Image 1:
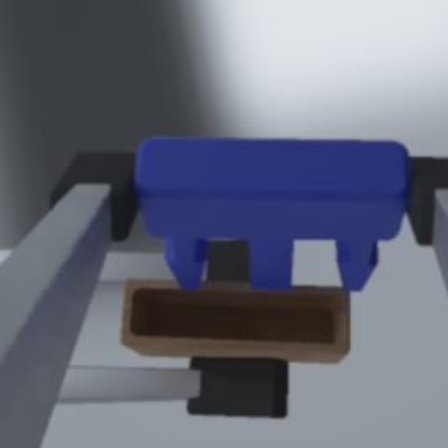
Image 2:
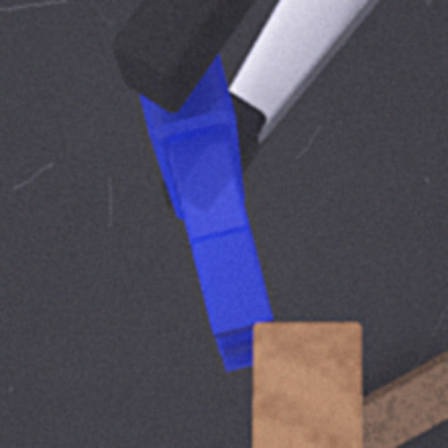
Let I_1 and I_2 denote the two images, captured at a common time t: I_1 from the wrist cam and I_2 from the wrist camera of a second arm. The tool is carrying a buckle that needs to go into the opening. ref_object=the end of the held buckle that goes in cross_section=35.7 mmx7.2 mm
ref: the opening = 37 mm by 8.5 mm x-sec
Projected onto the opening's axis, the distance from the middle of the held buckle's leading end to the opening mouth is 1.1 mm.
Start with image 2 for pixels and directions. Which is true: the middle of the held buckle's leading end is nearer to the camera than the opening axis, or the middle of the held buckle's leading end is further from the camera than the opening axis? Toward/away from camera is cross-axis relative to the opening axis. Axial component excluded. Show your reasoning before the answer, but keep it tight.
Leading end at [247, 348], opening at [307, 349]
Gap along the axis ≈ 1.1 mm
Pushed straight in, it lands at [247, 356]
Its miss has a component of 7.1 px further from the camera
Scale that way ≈ 1.16 px/mm
Offset = 7.1 / 1.16 = 6.1 mm
Answer: Further

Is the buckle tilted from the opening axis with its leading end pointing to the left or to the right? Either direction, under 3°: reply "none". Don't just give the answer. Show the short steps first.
Leading end at [247, 348]
30 mm back along its center line: [192, 129]
If it were straight, that would be at [248, 122]
The difference has a component of 56.4 px to the left
At about 7.6 px/mm, that's 56.4 / 7.6 = 7.4 mm
Its rear end leans asin(7.4 / 30) = 14° that way, so its leading end points to the right
Answer: Right

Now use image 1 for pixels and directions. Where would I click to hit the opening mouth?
[235, 315]

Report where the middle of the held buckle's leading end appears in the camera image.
[271, 271]

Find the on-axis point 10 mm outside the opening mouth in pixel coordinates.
[233, 308]

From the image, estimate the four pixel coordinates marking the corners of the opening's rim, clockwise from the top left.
[132, 287], [341, 295], [341, 344], [128, 336]

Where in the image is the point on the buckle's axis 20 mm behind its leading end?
[271, 221]

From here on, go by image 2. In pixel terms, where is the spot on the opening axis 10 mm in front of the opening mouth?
[307, 270]

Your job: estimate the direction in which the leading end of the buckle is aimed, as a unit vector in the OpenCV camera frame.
[0.25, 0.97, -0.08]

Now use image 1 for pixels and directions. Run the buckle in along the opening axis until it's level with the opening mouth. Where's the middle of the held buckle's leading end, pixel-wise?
[271, 272]

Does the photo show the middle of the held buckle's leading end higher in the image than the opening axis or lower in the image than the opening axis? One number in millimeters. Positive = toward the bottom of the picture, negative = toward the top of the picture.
-7.5

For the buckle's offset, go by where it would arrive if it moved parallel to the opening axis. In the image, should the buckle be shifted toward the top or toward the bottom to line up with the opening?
Toward the bottom
